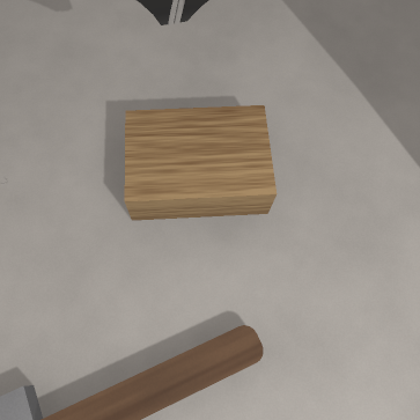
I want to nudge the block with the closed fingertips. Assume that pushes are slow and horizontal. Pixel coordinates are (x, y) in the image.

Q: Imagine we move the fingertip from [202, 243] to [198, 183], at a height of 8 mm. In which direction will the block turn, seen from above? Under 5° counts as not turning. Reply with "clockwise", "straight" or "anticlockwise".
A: straight
